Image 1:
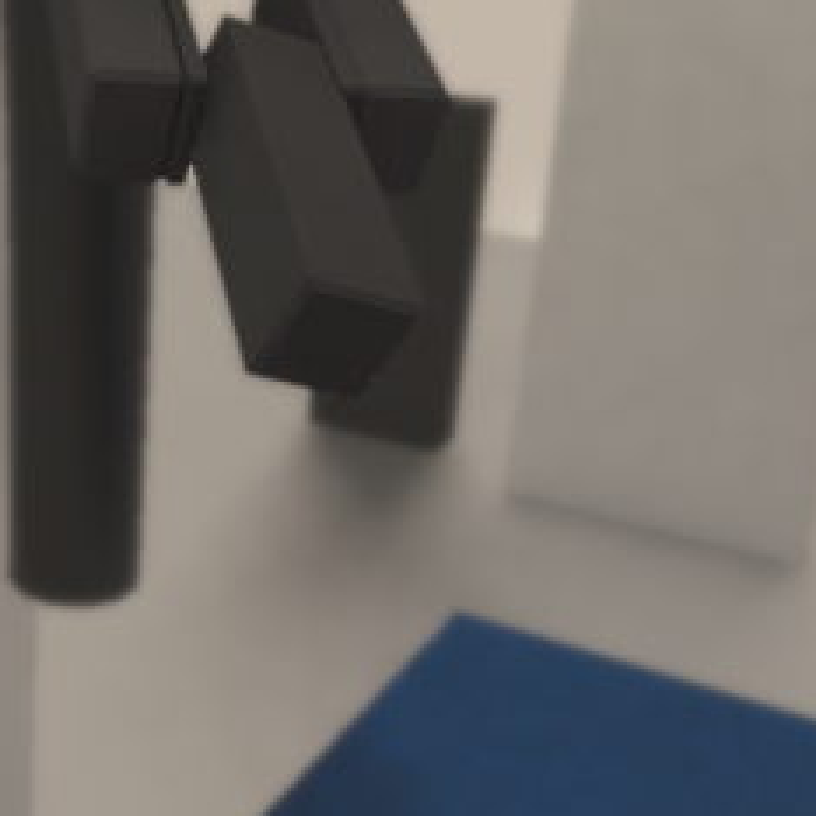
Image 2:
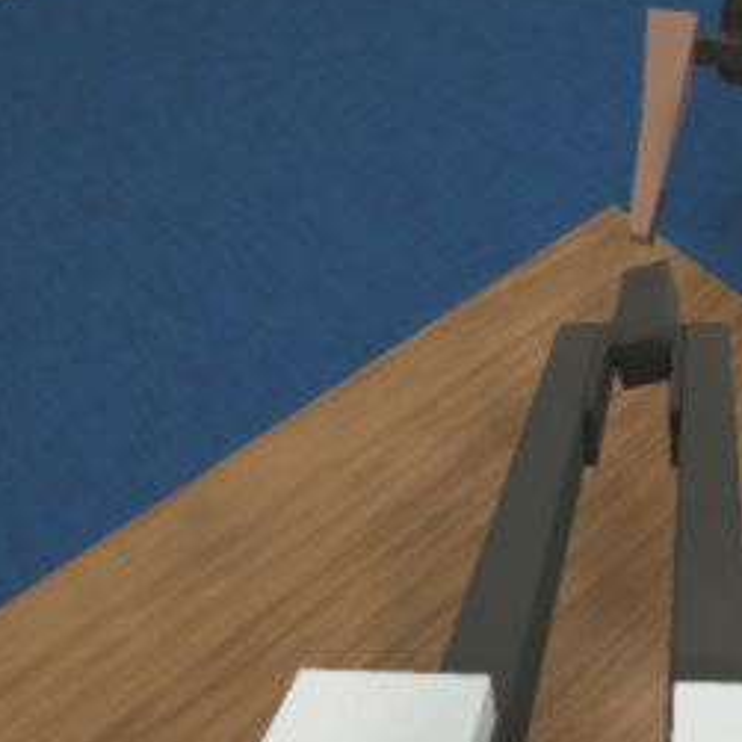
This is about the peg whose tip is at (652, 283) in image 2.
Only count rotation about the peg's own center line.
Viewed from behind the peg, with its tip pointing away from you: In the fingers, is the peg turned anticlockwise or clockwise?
anticlockwise

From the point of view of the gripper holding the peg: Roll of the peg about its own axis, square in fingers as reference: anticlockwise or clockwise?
anticlockwise

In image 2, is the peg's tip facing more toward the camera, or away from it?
away

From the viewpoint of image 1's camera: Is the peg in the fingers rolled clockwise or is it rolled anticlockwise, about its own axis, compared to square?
clockwise
